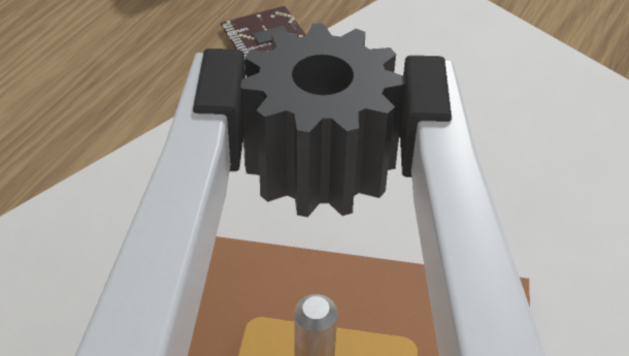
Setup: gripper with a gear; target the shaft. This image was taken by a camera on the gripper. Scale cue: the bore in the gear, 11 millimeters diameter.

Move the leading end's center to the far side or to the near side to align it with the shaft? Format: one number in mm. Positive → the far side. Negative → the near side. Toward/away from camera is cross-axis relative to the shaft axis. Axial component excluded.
0.1
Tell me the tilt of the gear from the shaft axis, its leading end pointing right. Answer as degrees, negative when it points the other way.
0
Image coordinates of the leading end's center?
[320, 159]
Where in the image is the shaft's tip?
[316, 307]
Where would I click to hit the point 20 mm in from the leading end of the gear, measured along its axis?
[322, 82]
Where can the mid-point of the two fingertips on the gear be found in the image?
[323, 84]
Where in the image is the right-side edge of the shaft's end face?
[329, 308]
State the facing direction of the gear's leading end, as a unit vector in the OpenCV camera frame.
[-0.03, 0.73, 0.69]
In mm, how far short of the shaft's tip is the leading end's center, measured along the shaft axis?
50.3 mm
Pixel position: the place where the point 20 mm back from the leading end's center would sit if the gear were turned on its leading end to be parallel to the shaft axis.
[322, 82]
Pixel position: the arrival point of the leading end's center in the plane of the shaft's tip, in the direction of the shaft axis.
[316, 308]
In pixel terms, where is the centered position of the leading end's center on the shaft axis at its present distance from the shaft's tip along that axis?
[320, 159]
